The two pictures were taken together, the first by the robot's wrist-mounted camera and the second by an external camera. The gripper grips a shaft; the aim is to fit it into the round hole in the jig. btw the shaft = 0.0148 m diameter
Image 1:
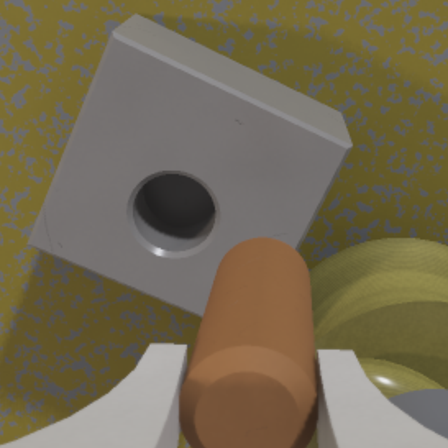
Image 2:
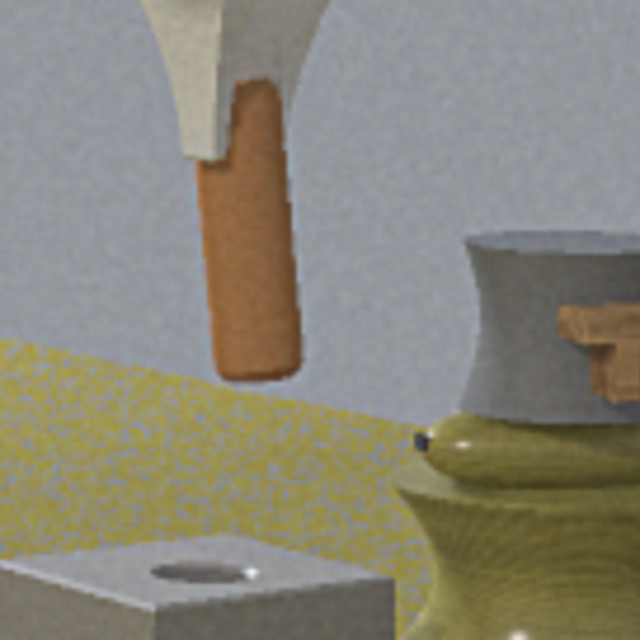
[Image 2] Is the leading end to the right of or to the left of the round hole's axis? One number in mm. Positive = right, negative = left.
8
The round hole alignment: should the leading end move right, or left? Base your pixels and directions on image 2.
left
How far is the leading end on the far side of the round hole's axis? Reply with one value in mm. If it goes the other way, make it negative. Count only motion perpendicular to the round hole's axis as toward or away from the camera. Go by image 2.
15
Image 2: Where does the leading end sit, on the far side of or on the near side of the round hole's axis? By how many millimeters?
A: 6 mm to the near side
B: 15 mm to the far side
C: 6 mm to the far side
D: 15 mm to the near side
B
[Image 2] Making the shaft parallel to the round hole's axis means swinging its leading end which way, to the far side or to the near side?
far side
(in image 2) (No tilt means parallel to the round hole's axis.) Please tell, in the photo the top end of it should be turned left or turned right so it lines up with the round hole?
right
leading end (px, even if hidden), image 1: (263, 279)
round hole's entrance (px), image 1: (173, 215)
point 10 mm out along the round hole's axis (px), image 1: (167, 233)
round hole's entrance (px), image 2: (205, 572)
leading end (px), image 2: (260, 379)
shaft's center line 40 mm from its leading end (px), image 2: (238, 134)
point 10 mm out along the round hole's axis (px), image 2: (206, 511)
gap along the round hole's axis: 30 mm
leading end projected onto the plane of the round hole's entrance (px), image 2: (256, 556)
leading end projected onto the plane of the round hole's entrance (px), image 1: (264, 217)
